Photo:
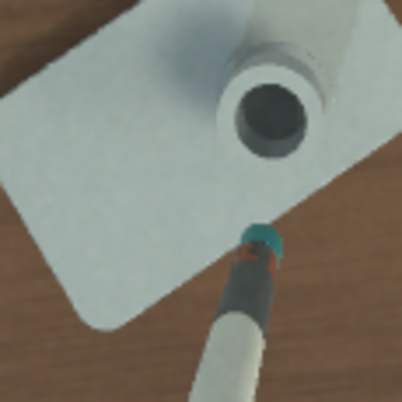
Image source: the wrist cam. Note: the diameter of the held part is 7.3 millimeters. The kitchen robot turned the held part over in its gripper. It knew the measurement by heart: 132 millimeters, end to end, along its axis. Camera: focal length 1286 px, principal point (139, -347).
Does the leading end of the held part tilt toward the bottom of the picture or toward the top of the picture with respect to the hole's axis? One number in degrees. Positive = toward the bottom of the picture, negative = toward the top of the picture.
0
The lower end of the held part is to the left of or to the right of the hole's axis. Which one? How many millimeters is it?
0.8 mm left
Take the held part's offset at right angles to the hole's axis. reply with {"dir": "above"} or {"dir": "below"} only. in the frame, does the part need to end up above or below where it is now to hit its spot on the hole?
{"dir": "above"}
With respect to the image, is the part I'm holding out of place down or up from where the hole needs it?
down
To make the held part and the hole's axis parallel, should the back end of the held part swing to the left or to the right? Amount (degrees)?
1° right
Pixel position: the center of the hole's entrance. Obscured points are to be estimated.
(270, 121)
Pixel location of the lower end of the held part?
(261, 243)
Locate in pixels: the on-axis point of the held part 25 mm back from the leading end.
(250, 285)
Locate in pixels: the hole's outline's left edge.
(234, 120)
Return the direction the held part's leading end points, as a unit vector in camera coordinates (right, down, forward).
[0.16, 0.19, 0.97]
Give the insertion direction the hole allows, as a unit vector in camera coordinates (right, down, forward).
[0.14, 0.19, 0.97]
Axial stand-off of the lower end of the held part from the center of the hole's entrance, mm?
Hard to tell when looking along the axis: roughly 16 to 44 mm. A look from the side would help.
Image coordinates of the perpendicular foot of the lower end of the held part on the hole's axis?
(264, 145)
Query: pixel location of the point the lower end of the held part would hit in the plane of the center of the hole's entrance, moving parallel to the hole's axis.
(268, 209)
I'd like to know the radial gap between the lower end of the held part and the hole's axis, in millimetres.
16.2
